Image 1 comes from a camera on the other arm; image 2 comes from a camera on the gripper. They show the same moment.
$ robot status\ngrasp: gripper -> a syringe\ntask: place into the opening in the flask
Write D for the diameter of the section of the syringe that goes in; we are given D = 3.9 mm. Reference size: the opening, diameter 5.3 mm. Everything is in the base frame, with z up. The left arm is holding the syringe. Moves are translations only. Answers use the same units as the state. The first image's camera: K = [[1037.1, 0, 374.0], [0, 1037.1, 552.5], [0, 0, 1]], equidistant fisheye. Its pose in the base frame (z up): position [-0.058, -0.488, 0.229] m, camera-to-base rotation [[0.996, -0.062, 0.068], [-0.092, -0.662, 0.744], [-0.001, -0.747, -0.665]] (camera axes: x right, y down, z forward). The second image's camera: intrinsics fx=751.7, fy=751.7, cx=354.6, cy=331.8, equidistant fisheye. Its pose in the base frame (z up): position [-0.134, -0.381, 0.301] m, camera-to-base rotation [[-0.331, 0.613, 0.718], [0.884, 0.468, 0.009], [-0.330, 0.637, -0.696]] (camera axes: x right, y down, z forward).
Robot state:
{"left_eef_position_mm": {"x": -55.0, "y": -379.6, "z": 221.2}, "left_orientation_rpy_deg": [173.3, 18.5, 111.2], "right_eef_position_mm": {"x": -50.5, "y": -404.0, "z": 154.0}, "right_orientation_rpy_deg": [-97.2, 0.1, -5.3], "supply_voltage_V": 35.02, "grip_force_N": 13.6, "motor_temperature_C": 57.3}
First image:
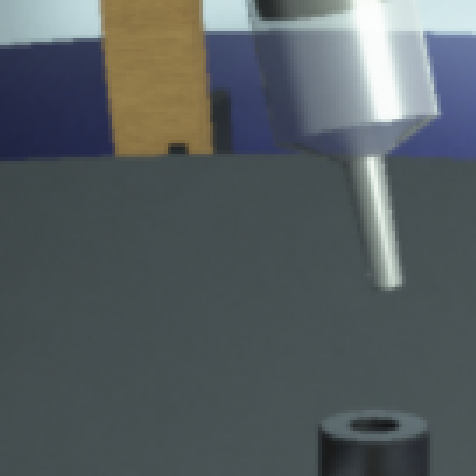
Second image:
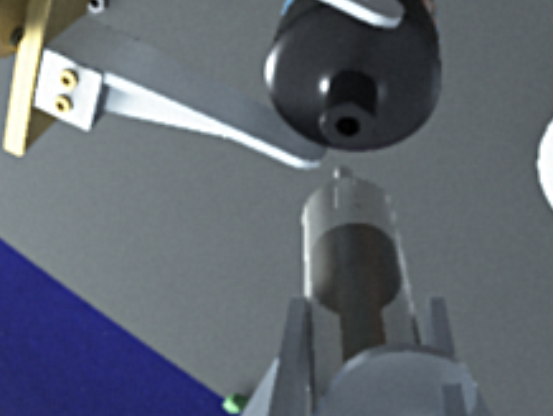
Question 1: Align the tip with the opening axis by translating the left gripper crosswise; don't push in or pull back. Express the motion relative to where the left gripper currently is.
{"x": -1.3, "y": -0.4, "z": 0.2}
